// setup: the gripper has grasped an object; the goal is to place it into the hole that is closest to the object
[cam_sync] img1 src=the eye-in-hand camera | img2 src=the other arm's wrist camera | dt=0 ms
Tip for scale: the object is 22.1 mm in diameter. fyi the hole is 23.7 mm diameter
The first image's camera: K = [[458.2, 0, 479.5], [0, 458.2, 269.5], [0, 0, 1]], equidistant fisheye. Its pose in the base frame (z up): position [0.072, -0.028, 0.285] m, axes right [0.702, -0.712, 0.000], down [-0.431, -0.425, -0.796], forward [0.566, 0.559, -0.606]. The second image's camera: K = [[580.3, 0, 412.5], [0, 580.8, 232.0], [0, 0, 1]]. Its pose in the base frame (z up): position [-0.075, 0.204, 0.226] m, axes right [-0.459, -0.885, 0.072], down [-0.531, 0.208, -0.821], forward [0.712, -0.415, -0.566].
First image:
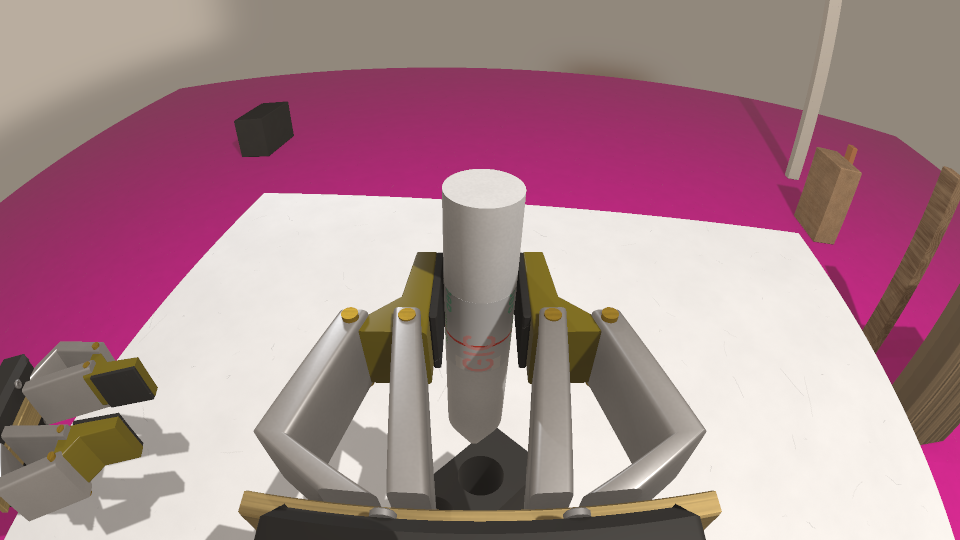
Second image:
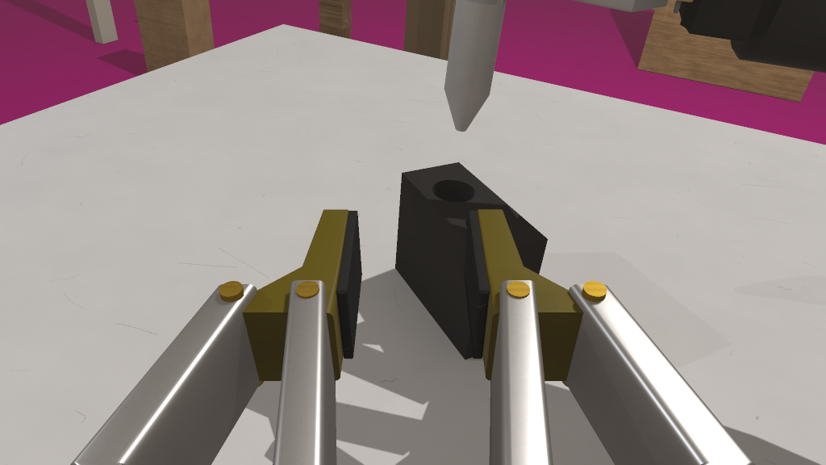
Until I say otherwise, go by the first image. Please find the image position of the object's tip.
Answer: (474, 438)

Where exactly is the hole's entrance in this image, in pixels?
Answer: (480, 475)

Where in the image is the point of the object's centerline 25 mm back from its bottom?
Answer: (475, 407)

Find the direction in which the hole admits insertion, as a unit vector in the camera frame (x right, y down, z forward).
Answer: [0.00, 0.80, 0.61]

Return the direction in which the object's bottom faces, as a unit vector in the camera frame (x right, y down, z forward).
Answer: [-0.03, 0.78, 0.62]

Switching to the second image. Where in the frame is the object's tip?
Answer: (460, 129)

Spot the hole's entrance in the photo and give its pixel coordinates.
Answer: (453, 190)

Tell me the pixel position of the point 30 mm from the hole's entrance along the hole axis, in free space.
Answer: (460, 140)

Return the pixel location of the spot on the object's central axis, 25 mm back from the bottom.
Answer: (468, 80)

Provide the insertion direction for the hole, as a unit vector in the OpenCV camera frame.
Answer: [-0.07, 0.82, 0.57]

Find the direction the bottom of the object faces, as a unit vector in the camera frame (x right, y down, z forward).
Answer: [-0.10, 0.83, 0.55]

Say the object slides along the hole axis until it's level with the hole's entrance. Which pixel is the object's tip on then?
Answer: (452, 193)

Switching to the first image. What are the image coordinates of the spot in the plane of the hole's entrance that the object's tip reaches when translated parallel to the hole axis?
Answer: (474, 475)

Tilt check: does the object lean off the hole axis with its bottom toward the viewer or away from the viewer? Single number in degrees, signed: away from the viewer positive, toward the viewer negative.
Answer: 1.2
